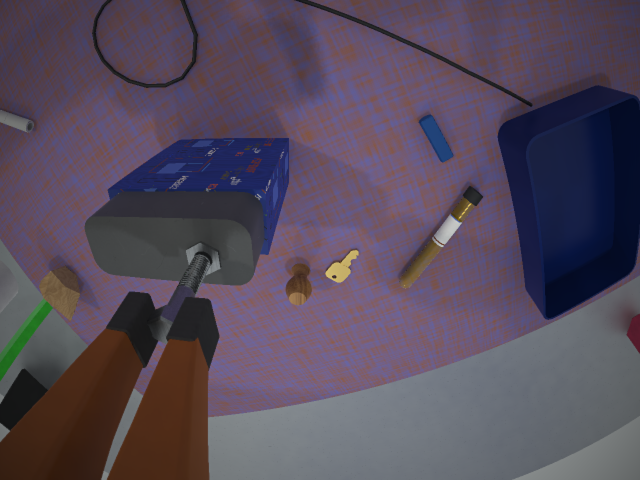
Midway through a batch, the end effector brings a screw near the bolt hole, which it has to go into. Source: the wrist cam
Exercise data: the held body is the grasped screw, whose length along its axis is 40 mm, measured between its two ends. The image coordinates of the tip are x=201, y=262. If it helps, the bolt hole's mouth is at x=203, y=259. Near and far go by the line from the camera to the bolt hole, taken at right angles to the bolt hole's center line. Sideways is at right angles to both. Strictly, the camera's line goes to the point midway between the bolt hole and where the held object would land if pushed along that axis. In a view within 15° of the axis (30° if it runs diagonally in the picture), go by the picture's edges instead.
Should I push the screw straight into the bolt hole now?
Yes. It's lined up and straight, so slide it straight in.
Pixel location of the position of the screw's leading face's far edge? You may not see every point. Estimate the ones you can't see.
x=198, y=268
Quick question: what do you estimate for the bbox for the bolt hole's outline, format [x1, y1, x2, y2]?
[193, 251, 212, 267]
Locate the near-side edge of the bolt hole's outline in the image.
x=206, y=252
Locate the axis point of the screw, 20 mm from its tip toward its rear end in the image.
x=185, y=293
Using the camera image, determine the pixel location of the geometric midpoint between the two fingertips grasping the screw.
x=173, y=314
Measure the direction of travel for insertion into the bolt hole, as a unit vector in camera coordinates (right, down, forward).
[0.02, -0.52, 0.86]
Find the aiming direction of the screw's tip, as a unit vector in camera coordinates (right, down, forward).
[0.02, -0.52, 0.86]
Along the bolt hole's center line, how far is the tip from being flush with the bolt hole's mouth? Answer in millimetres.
1.9 mm
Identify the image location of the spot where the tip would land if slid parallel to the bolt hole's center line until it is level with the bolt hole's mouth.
x=203, y=259
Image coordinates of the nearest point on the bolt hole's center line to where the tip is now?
x=201, y=262
